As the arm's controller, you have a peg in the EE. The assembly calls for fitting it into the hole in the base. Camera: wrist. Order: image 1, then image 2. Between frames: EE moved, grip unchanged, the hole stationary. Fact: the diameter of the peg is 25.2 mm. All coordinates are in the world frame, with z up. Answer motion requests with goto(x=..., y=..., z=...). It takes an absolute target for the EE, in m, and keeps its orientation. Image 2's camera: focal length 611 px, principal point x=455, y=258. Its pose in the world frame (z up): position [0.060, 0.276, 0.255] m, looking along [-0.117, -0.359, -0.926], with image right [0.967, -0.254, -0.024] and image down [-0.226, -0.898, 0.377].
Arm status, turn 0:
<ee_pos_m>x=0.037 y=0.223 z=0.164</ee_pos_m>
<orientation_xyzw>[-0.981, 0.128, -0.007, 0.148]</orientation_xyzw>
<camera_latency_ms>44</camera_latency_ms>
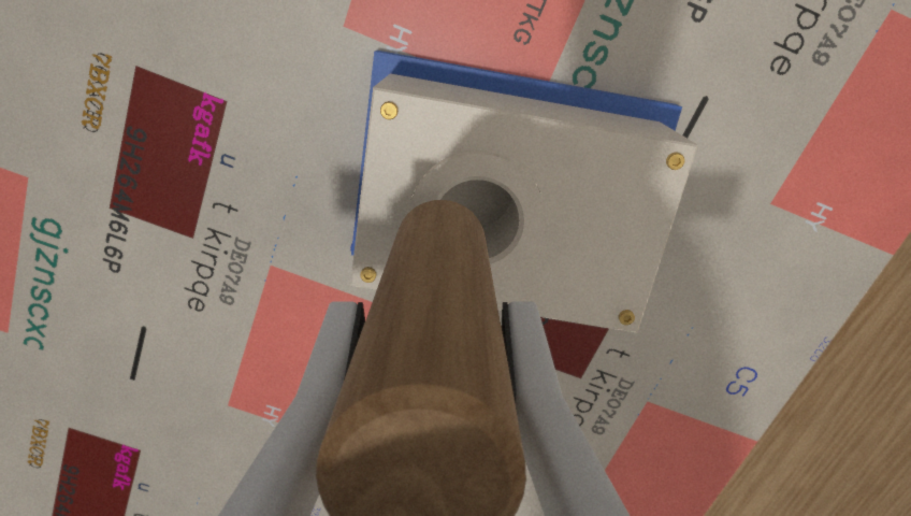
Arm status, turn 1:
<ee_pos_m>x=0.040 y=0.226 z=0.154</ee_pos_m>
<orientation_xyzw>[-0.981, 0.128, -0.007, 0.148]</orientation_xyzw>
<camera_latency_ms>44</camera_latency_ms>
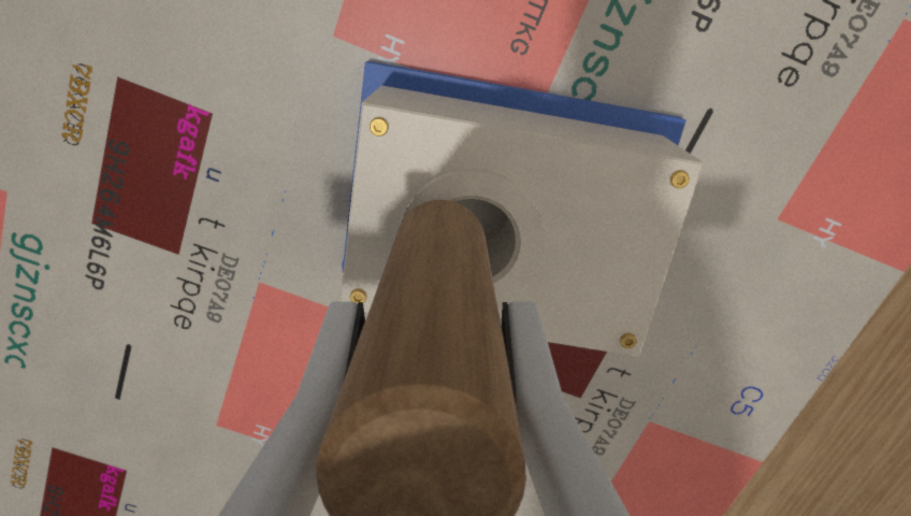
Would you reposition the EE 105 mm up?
goto(x=0.040, y=0.226, z=0.259)
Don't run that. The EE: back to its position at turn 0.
goto(x=0.037, y=0.223, z=0.164)
